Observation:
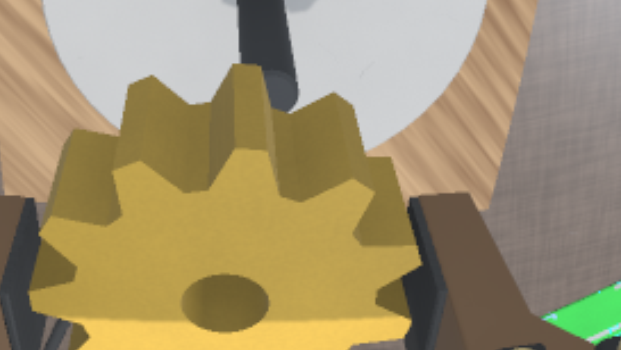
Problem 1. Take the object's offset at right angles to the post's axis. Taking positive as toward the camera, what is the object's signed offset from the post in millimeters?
+6 mm

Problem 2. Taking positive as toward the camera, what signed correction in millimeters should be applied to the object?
-6 mm

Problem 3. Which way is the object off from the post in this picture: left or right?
left
